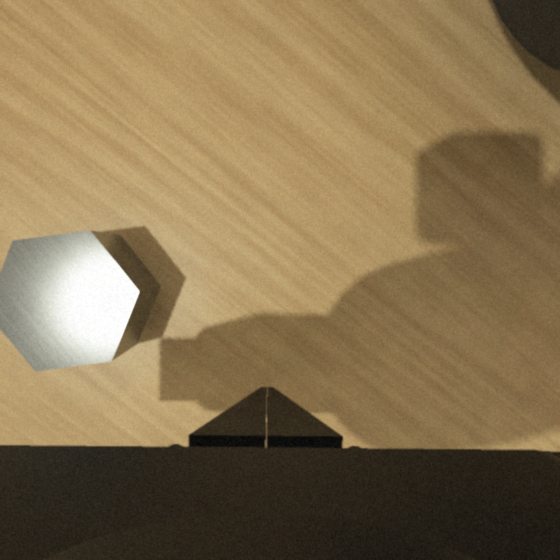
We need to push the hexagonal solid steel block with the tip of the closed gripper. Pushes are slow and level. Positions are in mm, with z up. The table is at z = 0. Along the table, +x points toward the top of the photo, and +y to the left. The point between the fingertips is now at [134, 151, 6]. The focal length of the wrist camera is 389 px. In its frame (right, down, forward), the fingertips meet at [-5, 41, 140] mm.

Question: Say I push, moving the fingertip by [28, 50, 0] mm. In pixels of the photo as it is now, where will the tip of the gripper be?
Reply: [125, 316]

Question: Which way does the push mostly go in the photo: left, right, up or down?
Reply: left

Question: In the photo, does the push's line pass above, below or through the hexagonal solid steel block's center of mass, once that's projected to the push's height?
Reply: Through it

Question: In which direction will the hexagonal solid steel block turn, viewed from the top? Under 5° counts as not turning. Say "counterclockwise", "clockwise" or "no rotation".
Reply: no rotation

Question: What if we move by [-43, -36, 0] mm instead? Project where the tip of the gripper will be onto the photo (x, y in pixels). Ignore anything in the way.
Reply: [365, 507]

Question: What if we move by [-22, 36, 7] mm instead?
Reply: [163, 463]

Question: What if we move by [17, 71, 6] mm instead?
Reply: [56, 353]

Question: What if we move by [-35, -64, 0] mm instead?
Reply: [439, 484]
